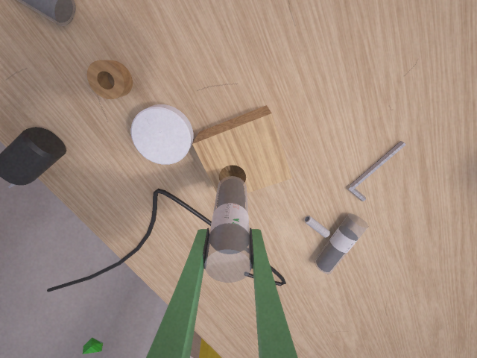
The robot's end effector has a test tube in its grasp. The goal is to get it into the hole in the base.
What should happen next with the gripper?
It's lined up and straight, so guide it straight in.
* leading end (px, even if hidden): (232, 188)
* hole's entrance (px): (232, 177)
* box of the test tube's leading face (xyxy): [219, 176, 245, 199]
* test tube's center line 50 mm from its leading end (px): (229, 239)
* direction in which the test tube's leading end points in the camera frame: [0.00, -0.46, 0.89]
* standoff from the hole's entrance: 16.5 mm
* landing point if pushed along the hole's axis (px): (232, 177)
